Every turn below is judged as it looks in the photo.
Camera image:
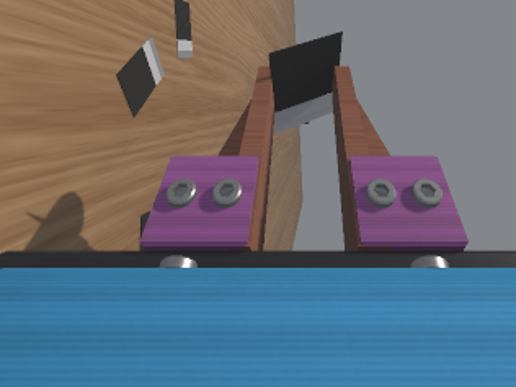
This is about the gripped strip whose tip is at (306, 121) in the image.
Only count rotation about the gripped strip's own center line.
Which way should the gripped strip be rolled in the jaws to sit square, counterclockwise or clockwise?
clockwise
